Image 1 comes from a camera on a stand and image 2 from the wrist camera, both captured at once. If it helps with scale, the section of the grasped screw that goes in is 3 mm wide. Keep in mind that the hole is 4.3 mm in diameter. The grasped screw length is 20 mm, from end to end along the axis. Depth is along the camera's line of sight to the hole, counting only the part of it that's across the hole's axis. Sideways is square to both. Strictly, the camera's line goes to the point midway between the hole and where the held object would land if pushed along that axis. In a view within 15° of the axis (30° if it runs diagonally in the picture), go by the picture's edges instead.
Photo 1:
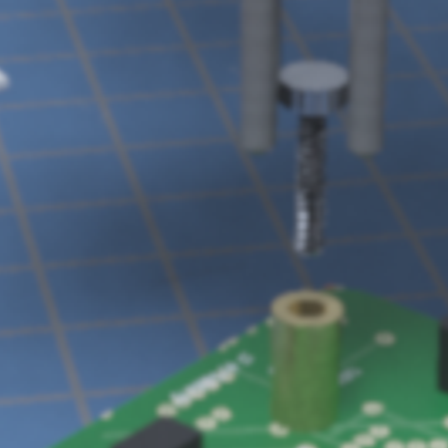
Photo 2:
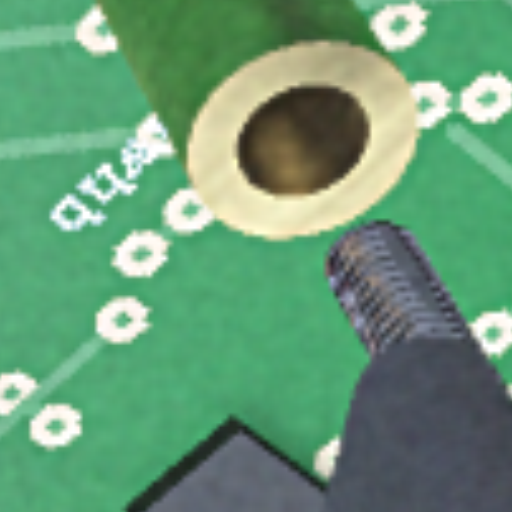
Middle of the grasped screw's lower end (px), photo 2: [370, 258]
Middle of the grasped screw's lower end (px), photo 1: [309, 250]
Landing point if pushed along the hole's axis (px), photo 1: [307, 309]
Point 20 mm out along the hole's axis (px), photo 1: [312, 137]
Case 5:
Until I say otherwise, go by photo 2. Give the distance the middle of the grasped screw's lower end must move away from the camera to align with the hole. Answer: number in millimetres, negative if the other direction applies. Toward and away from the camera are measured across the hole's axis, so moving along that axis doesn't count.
-0.1
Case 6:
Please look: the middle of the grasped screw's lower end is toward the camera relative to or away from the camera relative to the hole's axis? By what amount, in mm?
Away, 0.1 mm
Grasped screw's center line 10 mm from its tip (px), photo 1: [311, 164]
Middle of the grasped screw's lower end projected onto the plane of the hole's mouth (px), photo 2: [302, 143]
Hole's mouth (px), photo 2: [302, 141]
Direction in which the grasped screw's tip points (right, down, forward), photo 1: [0.01, 0.89, 0.45]
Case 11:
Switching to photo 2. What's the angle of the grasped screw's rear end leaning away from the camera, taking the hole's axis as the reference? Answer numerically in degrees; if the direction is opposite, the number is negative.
0.0
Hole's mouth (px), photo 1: [307, 308]
